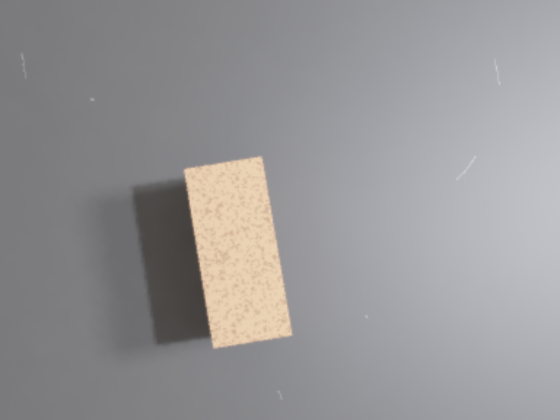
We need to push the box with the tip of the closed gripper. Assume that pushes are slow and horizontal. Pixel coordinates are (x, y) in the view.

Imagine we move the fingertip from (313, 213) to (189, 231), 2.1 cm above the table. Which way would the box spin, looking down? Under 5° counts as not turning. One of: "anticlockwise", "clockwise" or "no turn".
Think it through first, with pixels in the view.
In the view, it goes mostly left.
The center of mass is at (235, 252).
The push's line passes above the center of mass.
Pushing left, above the center of mass, turns it counterclockwise.
Answer: anticlockwise
